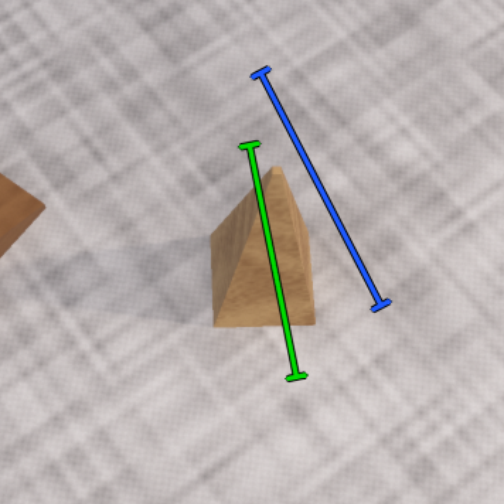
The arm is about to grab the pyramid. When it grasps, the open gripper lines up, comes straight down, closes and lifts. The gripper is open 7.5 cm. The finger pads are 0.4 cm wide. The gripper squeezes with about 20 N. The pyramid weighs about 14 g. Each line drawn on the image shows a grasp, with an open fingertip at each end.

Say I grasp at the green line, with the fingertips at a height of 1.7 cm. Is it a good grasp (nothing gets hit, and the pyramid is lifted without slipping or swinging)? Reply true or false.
true
